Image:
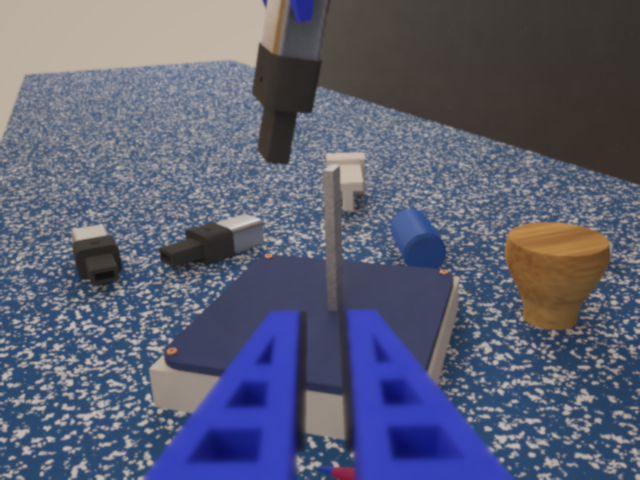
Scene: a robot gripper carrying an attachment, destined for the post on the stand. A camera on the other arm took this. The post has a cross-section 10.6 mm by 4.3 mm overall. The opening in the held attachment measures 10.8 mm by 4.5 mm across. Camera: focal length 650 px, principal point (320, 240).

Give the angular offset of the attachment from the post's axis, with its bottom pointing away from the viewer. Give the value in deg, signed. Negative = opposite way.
5
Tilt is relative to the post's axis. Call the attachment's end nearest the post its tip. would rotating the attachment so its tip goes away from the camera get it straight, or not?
no
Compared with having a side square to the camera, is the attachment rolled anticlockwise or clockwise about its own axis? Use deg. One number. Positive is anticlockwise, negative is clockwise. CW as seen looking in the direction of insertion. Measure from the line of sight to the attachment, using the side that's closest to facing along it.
19
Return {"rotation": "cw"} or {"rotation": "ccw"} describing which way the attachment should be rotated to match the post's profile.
{"rotation": "cw"}
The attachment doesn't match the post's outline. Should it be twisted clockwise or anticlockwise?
clockwise
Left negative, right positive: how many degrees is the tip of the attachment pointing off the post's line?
-13°
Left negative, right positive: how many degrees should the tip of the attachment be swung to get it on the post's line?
13°
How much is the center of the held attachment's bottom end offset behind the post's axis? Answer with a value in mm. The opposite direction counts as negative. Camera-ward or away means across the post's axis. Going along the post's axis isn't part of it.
-12.3
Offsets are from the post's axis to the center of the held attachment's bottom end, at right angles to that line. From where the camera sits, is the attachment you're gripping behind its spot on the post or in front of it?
In front
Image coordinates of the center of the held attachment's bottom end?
(272, 157)
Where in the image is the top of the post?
(331, 167)
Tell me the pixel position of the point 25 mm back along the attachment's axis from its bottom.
(282, 94)
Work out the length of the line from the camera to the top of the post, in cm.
27.2 cm
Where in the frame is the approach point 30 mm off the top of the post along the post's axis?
(329, 94)
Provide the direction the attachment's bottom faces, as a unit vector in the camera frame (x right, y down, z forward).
[-0.19, 0.89, 0.42]
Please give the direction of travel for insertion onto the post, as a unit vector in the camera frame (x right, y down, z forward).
[0.04, 0.93, 0.35]
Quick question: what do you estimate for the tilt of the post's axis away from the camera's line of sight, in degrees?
76
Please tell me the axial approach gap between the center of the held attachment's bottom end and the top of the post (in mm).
8.4
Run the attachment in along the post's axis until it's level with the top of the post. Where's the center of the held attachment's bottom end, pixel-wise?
(273, 177)
